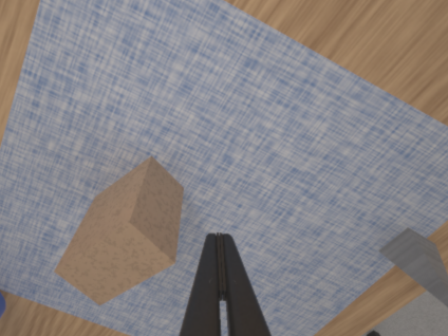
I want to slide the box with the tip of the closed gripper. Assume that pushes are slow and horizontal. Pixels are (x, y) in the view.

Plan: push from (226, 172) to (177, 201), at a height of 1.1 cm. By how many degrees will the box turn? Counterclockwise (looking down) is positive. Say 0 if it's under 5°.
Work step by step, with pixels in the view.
In the view, it goes mostly left.
The center of mass is at (128, 223). Projected to the push's height, it's at (135, 201).
The push's line passes below the center of mass.
Pushing left, below the center of mass, turns it clockwise.
Answer: -14
